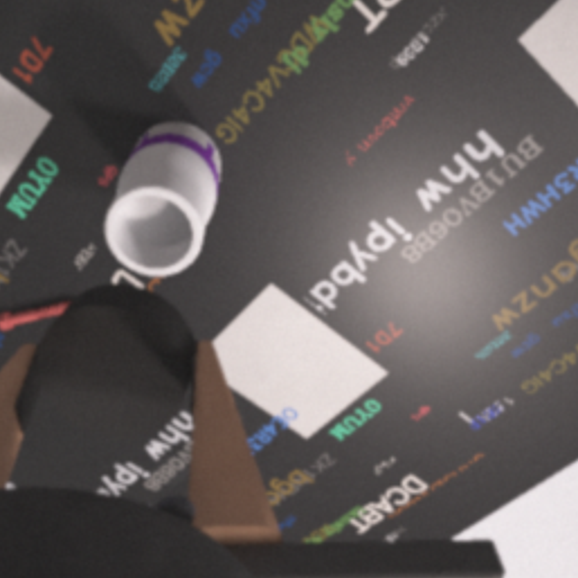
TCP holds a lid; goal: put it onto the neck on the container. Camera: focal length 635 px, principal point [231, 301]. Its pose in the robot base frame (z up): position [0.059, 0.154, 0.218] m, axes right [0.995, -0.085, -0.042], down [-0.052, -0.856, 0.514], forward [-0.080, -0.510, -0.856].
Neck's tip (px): [153, 233]
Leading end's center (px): [126, 348]
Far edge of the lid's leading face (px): [107, 402]
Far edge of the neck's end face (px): [140, 272]
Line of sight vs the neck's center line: 26.6°
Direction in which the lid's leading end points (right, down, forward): [0.13, -0.42, 0.90]
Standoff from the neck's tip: 45 mm
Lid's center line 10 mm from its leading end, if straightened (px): [117, 376]
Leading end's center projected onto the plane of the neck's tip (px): [155, 256]

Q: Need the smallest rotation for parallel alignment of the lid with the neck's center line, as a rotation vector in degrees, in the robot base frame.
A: [7, 5, 0]

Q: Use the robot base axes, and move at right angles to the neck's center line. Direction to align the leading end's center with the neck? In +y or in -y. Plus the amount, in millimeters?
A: +y, 7 mm

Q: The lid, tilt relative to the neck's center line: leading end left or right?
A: Right

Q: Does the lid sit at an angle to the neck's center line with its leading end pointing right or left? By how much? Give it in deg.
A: Right, 7.1°

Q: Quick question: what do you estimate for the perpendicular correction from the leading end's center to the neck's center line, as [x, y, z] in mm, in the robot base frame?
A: [0.3, 7.0, 0.0]

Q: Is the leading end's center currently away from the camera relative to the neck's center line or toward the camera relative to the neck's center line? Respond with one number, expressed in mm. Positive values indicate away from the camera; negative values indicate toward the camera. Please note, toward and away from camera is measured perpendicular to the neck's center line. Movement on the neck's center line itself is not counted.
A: 7

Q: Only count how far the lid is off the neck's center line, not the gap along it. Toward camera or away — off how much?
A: 7 mm away from the camera.

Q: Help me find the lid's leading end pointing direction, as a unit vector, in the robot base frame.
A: [0.08, -0.11, -0.99]

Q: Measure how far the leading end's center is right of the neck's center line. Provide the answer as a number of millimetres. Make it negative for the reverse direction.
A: 3

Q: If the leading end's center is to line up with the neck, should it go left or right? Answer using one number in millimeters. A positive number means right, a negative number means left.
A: -3
